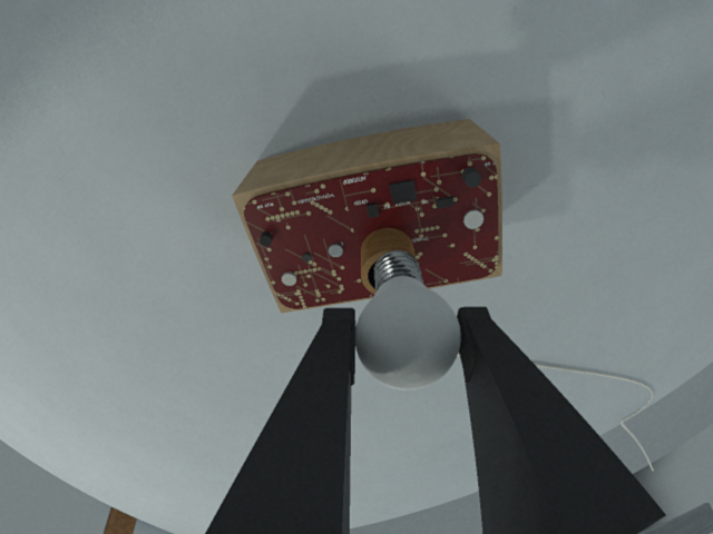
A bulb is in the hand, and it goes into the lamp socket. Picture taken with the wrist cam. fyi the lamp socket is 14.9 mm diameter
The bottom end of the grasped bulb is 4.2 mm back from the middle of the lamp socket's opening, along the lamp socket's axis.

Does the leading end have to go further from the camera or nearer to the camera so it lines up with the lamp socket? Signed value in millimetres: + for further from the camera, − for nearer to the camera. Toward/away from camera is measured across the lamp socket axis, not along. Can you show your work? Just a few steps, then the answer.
Leading end at (396, 267), lamp socket at (390, 275)
Gap along the axis ≈ 4.2 mm
Pushed straight in, it lands at (395, 260)
Its miss has a component of 14.5 px nearer to the camera
Scale that way ≈ 2.53 px/mm
Offset = 14.5 / 2.53 = 5.7 mm
=> 5.7
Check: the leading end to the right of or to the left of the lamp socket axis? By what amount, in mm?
2.3 mm right
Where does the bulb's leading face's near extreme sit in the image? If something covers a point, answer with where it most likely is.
(394, 249)
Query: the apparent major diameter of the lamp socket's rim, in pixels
45
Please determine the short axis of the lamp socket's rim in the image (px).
36
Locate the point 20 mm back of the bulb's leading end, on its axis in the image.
(403, 310)
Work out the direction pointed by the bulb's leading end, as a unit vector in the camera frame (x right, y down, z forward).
[-0.02, -0.58, 0.81]
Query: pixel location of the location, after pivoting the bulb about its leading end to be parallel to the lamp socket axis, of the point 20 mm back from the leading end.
(402, 310)
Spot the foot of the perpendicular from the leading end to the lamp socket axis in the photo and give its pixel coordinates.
(391, 283)
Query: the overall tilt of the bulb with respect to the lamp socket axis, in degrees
1
